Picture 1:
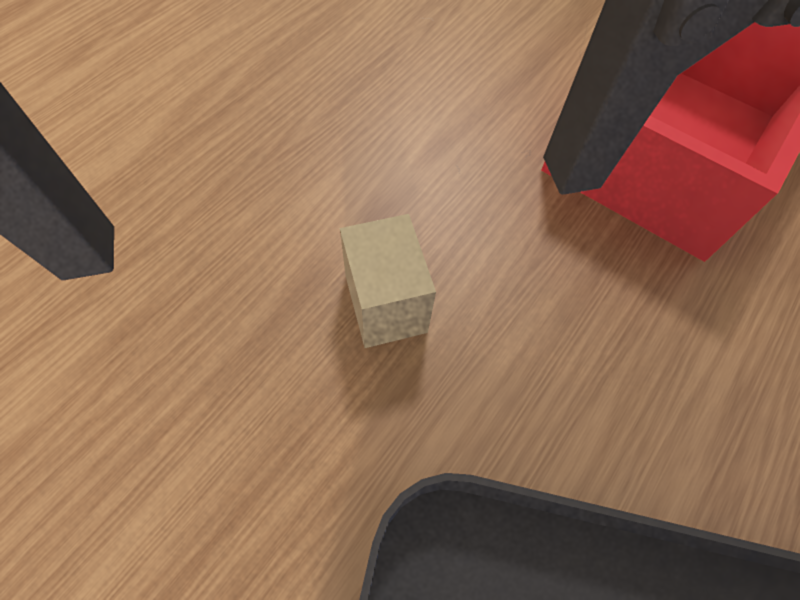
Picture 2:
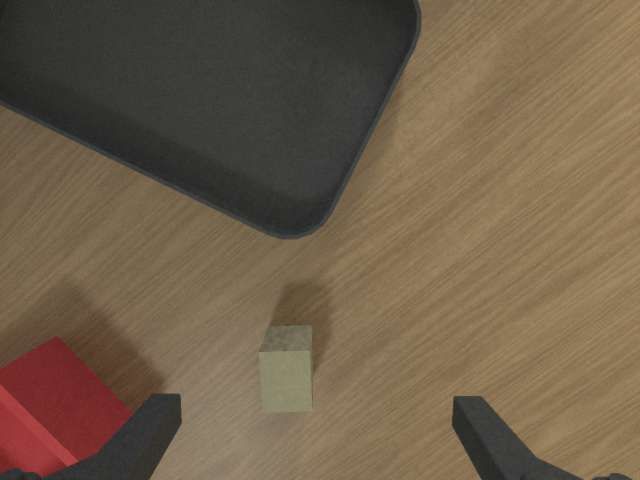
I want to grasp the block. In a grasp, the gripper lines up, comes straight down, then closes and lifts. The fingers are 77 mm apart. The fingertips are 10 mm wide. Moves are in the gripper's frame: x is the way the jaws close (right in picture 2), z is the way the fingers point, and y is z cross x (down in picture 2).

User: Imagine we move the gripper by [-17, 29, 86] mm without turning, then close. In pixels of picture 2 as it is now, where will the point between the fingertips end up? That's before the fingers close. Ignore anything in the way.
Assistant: [284, 364]

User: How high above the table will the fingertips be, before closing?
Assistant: 20 mm

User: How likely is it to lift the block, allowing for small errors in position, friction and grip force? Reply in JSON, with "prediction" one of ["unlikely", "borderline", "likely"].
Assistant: {"prediction": "likely"}

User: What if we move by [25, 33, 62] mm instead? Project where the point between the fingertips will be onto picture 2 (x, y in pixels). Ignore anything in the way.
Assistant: [371, 398]

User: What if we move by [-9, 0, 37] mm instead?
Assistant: [292, 352]

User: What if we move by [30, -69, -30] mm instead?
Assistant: [484, 158]
